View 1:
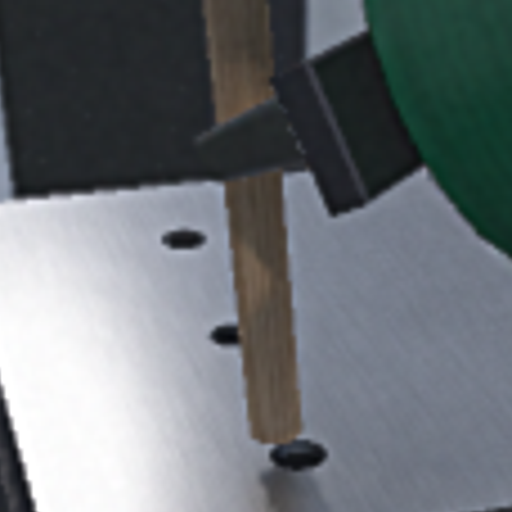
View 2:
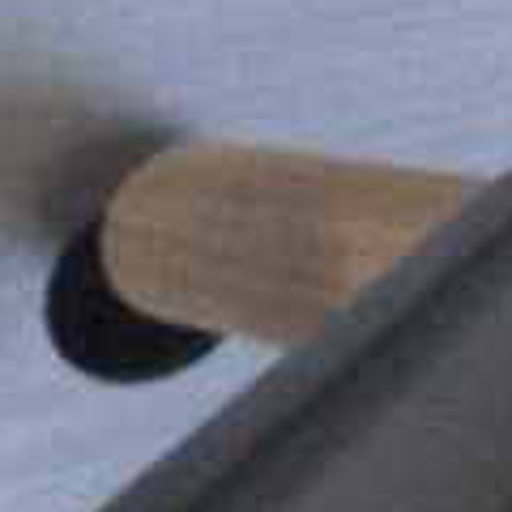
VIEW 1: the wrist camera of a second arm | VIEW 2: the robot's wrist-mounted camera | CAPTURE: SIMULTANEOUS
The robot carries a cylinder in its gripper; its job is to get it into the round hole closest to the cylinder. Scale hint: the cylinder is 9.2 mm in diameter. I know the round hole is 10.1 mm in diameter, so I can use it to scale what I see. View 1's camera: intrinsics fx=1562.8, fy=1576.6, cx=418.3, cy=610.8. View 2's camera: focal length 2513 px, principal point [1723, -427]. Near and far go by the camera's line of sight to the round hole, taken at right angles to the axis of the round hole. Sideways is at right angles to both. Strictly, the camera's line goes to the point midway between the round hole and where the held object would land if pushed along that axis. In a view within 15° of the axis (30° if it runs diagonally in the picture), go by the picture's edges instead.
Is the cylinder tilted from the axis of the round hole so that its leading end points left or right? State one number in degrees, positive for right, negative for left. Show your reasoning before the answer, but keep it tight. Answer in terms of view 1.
Leading end at [276, 430]
50 mm back along its center line: [249, 145]
If it were straight, that would be at [269, 146]
The difference has a component of 19.8 px left
At about 6.57 px/mm, that's 19.8 / 6.57 = 3.0 mm
Its rear end leans asin(3.0 / 50) = 3° that way, so its leading end points right
Final answer: 3
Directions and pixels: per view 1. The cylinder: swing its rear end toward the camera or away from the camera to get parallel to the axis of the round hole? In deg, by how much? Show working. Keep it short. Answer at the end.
If it were straight, the cylinder would be seen about 59° from end-on
It's seen about 59° from end-on
Its rear end leans 59 - 59 = 0°
Final answer: 0°
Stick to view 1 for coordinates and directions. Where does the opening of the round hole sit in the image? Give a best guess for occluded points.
[298, 454]
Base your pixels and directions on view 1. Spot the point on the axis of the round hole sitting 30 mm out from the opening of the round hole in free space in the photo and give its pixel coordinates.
[296, 296]
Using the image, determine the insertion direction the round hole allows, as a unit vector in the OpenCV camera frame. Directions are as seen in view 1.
[-0.03, 0.79, 0.61]
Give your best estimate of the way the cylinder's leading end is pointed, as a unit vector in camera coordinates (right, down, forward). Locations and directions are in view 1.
[0.03, 0.79, 0.61]
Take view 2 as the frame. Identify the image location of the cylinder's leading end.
[200, 228]
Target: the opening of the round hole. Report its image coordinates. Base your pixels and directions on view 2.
[152, 287]
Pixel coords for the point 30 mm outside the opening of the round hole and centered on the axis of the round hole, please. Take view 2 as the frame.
[400, 391]
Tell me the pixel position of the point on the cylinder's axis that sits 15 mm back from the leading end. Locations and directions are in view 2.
[327, 253]
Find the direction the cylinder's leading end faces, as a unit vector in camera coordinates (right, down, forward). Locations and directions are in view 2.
[-0.78, 0.08, 0.62]
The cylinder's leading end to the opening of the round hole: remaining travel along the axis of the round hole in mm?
5.0 mm
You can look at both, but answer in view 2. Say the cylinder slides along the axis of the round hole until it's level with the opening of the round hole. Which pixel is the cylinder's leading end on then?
[164, 215]
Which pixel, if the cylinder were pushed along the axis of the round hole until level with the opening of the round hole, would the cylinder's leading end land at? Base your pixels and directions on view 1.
[276, 455]
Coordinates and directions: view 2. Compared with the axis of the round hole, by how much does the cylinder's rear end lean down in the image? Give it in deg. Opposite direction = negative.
-3
